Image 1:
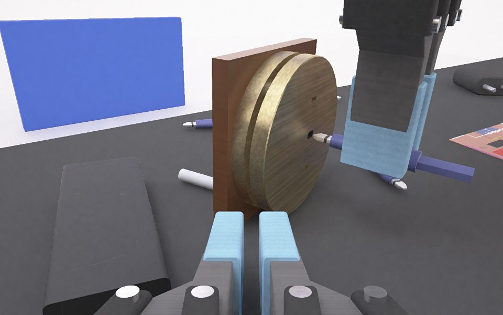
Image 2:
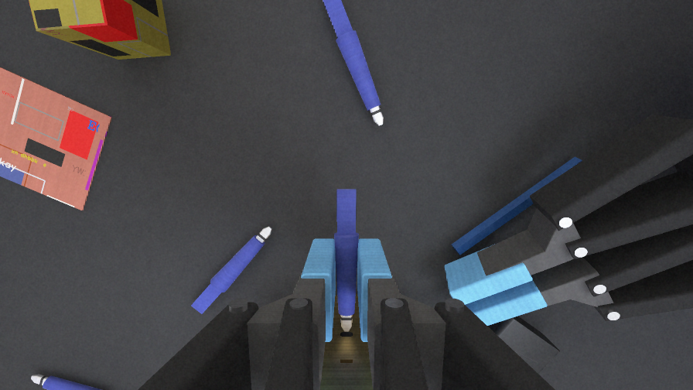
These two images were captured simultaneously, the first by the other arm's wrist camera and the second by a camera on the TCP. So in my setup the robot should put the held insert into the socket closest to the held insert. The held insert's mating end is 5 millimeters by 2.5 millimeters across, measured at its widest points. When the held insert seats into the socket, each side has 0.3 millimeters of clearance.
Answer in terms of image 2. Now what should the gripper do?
It's lined up and straight, so push it straight in.

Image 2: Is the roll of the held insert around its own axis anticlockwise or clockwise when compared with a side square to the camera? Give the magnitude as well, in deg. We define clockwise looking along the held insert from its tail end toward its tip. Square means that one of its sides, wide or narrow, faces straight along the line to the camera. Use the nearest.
Unclear from this view: somewhere between 17° clockwise and 17° anticlockwise. A closer look or another angle would help.
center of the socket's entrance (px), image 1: (310, 134)
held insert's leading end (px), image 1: (313, 135)
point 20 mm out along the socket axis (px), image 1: (352, 145)
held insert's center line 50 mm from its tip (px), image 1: (432, 165)
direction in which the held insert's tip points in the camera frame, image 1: [-0.84, -0.26, 0.48]
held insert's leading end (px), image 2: (346, 330)
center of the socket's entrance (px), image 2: (346, 334)
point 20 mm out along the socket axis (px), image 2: (346, 293)
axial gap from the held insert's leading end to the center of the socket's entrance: 0.17 cm
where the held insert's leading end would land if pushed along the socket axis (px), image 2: (346, 334)
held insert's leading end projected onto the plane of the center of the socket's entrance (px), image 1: (310, 134)
